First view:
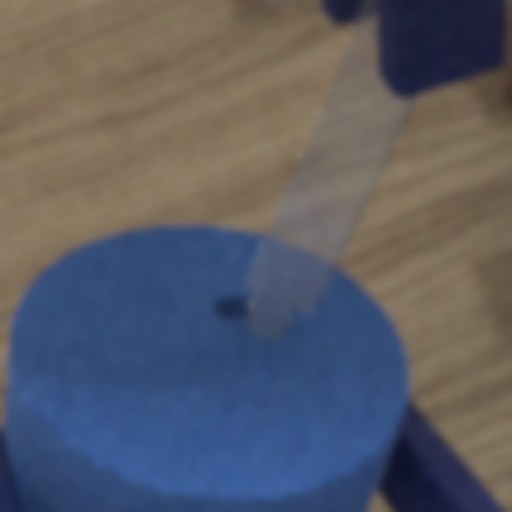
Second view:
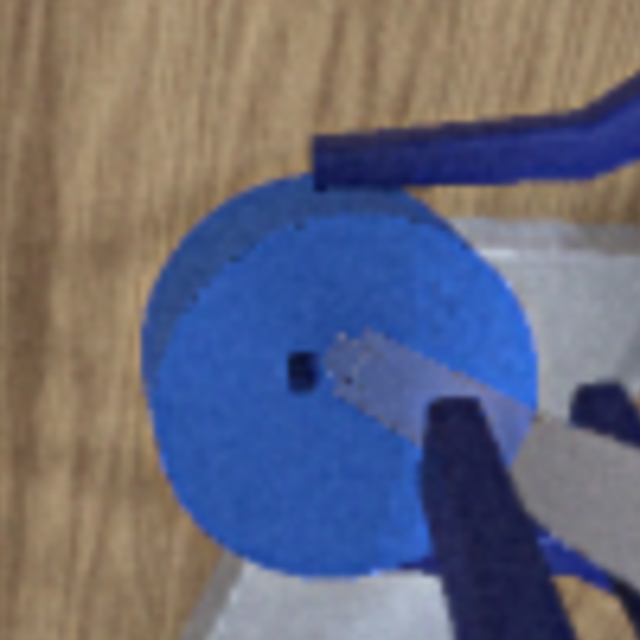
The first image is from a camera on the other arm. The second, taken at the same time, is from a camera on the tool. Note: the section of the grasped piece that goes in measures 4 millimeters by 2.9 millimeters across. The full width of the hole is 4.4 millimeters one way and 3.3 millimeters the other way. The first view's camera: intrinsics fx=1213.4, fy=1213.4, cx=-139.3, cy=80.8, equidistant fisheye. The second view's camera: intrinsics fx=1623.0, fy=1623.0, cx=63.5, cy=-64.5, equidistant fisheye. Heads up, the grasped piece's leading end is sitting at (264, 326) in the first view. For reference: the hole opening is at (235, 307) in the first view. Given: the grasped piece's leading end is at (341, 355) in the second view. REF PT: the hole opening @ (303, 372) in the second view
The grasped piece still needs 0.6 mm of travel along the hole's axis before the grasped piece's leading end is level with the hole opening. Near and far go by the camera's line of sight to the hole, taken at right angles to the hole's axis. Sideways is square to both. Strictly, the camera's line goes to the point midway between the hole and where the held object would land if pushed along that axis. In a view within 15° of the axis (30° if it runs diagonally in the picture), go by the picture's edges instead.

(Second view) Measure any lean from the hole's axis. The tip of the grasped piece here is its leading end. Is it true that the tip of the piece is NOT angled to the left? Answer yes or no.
no

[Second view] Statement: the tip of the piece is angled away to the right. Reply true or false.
false
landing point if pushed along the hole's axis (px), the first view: (263, 330)

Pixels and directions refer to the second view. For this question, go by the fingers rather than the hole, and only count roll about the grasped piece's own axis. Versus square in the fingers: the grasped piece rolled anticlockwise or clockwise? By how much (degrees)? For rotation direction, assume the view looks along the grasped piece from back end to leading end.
Unclear from this view: probably between 40.0° clockwise and 6.0° clockwise. A closer look or another angle would help.
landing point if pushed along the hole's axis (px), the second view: (340, 353)
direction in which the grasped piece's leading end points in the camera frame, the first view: [-0.10, 0.78, 0.62]

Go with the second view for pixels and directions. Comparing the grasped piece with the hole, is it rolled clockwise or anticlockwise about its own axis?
clockwise
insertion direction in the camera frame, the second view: [-0.03, -0.07, 1.00]
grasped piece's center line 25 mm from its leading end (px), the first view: (356, 127)
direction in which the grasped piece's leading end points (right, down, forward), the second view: [-0.18, 0.05, 0.98]
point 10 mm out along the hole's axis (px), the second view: (321, 408)
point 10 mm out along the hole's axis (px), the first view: (251, 225)
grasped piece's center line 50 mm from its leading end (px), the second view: (589, 490)

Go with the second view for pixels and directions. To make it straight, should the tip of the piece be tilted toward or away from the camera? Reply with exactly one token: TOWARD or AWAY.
TOWARD

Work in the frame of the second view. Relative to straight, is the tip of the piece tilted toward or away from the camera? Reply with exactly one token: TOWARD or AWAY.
AWAY
